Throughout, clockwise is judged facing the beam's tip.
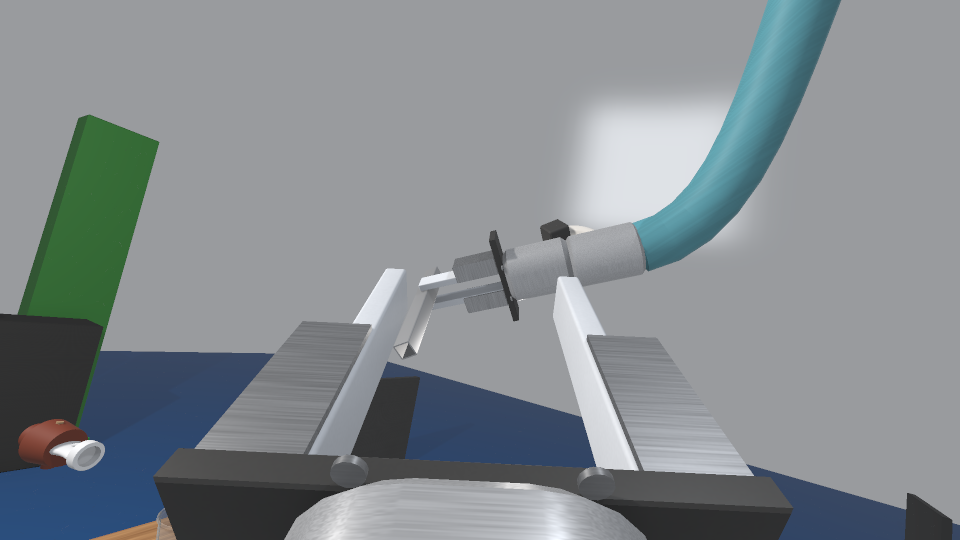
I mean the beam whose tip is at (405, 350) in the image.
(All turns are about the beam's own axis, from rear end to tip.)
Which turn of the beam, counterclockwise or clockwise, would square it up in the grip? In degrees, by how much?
9° clockwise
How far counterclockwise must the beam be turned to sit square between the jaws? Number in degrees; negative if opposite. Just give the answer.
-9
